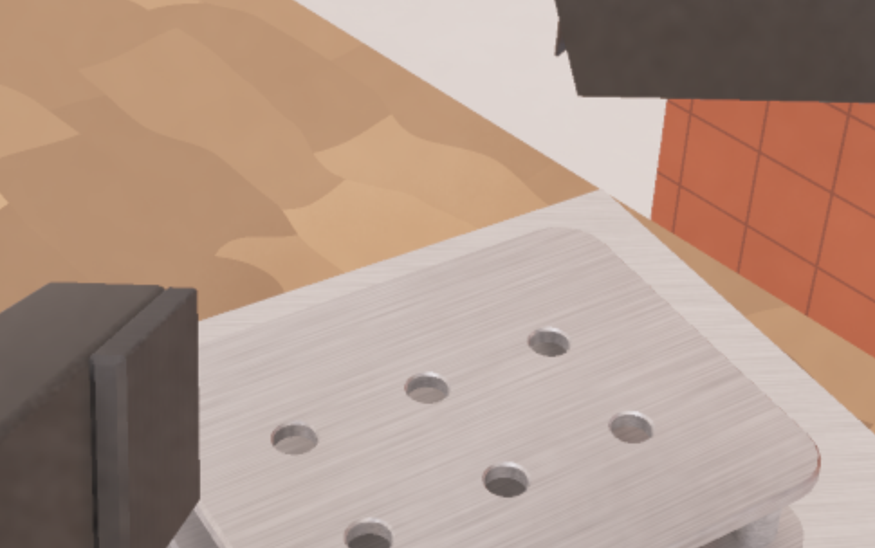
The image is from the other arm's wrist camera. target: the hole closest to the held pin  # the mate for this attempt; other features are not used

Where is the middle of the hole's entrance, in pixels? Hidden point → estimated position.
(549,341)
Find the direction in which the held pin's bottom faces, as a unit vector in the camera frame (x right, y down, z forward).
[-0.36, 0.60, 0.72]
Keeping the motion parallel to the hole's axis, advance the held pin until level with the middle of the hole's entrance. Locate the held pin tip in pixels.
(530,339)
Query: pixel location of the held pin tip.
(556,54)
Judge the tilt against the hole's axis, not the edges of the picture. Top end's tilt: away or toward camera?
toward
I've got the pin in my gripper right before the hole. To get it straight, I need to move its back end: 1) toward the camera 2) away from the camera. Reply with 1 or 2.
2
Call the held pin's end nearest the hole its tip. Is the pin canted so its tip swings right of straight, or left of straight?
Left
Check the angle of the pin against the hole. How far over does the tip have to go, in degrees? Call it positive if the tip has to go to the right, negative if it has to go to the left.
+16.9°
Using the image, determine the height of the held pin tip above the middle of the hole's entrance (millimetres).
35.7 mm
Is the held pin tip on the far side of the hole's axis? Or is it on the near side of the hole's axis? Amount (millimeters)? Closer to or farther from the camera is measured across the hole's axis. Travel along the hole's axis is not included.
Far side, 0.1 mm
